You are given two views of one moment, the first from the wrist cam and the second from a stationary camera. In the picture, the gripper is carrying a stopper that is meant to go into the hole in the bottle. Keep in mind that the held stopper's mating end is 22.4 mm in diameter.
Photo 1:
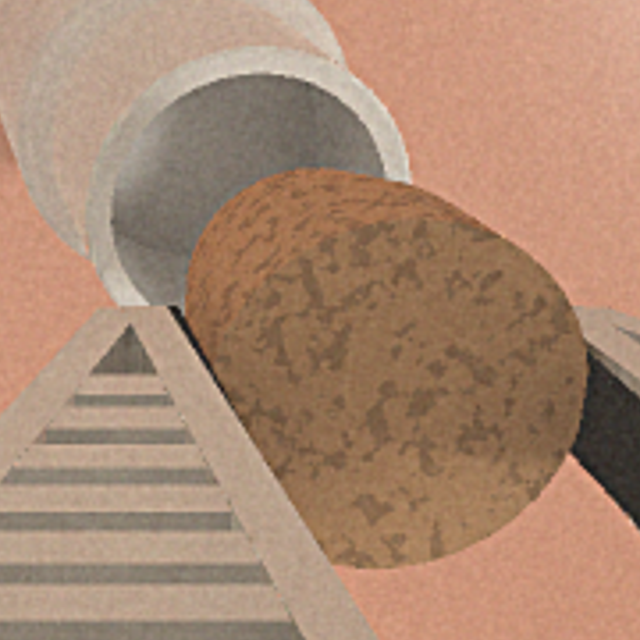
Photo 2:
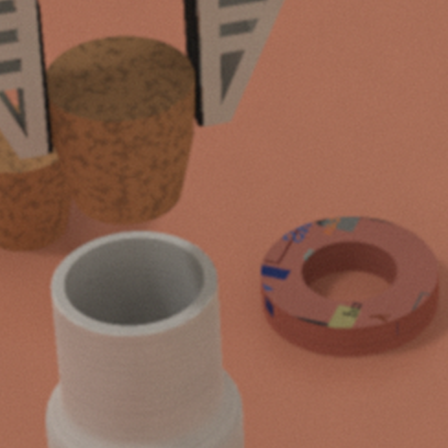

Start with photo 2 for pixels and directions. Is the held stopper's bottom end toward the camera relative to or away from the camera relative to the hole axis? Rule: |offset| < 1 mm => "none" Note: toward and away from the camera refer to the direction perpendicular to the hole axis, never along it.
none
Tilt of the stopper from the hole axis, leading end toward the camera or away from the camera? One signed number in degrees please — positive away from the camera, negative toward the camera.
0
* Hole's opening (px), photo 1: [248, 208]
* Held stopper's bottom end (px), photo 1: [304, 281]
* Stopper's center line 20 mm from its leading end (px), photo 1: [384, 385]
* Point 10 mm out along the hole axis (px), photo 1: [277, 245]
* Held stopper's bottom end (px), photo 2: [127, 192]
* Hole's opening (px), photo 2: [134, 280]
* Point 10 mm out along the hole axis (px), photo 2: [130, 233]
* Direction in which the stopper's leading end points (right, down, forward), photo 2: [0.00, 0.81, 0.59]
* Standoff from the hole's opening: 18 mm
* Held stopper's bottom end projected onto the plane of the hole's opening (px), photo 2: [134, 280]
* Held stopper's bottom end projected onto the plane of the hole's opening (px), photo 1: [248, 208]
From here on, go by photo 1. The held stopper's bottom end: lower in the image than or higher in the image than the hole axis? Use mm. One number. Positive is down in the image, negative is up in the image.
0
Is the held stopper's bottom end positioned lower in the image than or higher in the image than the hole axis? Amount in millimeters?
0 mm
